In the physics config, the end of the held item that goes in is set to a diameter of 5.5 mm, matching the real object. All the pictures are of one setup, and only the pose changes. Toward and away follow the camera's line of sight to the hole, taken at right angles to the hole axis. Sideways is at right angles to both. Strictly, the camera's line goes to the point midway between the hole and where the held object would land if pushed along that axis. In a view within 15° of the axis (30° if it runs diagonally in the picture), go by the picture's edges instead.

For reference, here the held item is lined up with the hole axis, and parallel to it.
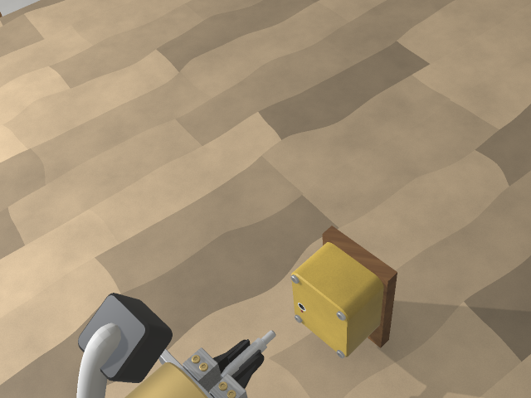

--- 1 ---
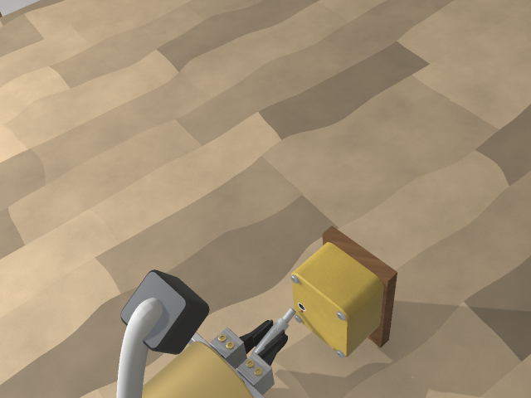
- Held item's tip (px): (293,309)
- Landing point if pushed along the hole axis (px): (296,307)
